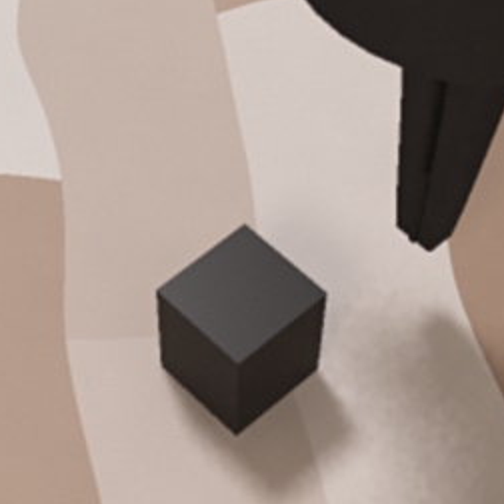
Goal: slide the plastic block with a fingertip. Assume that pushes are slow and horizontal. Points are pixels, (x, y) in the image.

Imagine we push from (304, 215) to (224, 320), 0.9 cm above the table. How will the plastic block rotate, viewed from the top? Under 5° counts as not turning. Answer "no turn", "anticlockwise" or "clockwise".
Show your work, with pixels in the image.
In the image, it goes mostly down.
The center of mass is at (240, 331). Projected to the push's height, it's at (239, 349).
The push's line passes left of the center of mass.
Pushing down, left of the center of mass, turns it counterclockwise.
Answer: anticlockwise
